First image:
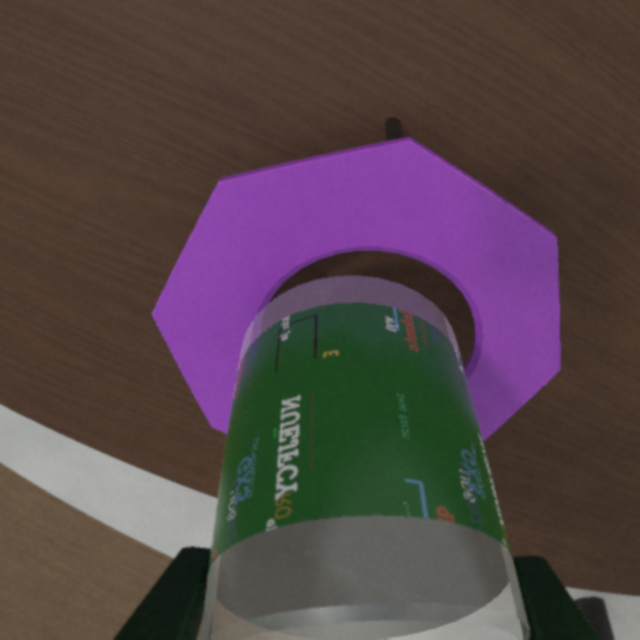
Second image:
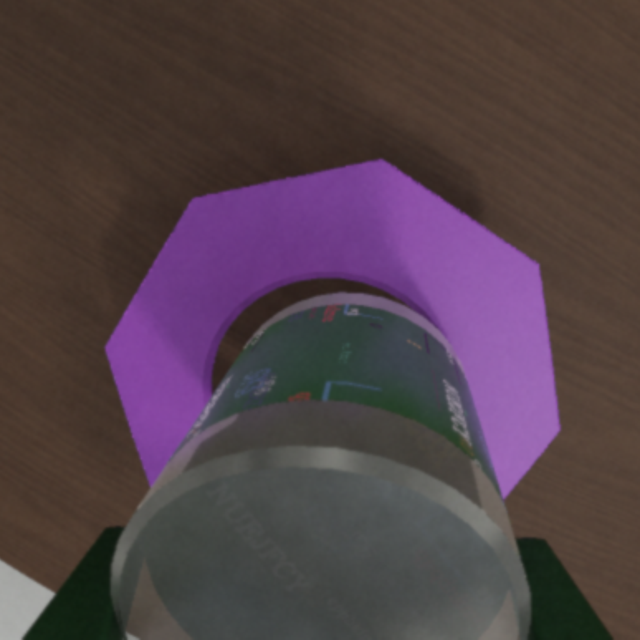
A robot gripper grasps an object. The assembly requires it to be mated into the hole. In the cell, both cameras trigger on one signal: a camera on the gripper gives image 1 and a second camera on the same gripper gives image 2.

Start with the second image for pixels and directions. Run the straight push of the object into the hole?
No. Tilt the object's tail end 2.8° right, pivoting on its leading end. Move the object 5.5 mm left. Then slide it straight in.

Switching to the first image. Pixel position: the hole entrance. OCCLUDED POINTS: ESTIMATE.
(368,348)

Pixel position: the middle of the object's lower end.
(349,361)

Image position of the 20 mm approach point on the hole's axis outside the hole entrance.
(368,394)

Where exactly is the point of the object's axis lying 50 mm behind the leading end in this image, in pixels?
(356,508)

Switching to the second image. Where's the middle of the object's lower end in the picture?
(349,406)

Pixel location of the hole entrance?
(329,395)

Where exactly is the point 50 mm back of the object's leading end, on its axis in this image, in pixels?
(334,505)

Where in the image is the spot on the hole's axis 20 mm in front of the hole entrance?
(326,429)

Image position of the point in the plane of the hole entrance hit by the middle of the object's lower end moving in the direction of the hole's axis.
(349,397)

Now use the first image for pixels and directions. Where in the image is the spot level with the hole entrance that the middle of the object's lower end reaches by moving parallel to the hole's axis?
(349,347)

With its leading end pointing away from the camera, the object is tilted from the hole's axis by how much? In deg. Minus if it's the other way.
-1.9

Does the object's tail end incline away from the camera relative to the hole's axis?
yes

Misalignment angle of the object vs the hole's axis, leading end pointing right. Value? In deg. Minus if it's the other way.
-2.7

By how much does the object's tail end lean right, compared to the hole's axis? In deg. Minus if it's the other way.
2.7
